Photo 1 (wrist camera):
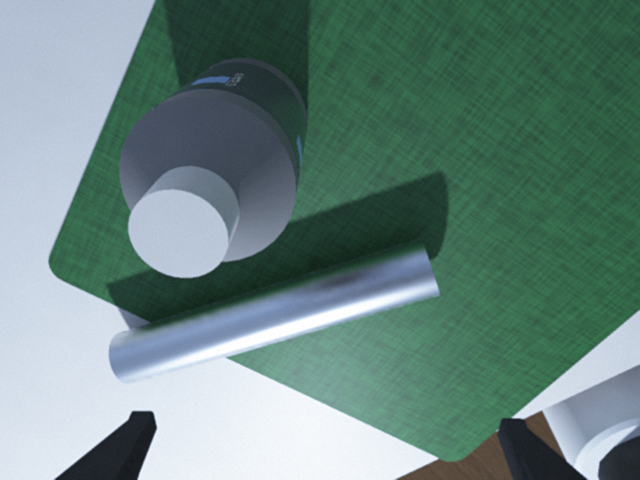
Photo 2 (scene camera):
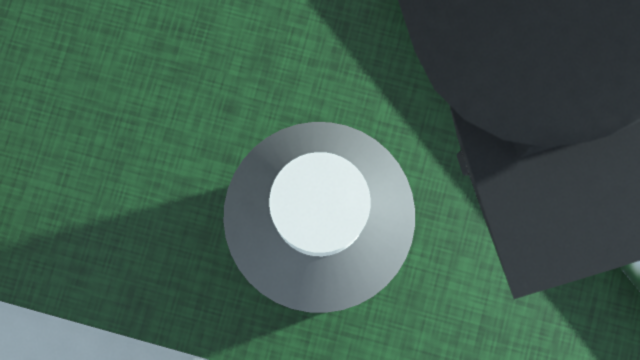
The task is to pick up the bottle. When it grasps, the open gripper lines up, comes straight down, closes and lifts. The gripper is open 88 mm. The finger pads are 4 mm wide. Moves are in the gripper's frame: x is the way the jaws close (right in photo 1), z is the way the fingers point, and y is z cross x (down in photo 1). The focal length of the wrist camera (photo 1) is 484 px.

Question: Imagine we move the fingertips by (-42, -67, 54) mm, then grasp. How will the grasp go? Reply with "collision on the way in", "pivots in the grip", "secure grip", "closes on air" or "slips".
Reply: closes on air

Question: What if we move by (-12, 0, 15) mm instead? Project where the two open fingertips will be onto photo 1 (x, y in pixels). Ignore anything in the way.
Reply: (130, 377) and (439, 383)

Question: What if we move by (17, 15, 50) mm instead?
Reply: (253, 339) and (497, 344)

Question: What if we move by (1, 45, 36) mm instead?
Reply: (210, 427) and (450, 432)

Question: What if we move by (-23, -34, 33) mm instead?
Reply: (95, 243) and (403, 247)

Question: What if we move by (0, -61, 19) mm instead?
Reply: (141, 172) and (520, 176)

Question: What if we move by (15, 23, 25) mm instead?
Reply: (238, 409) and (509, 414)
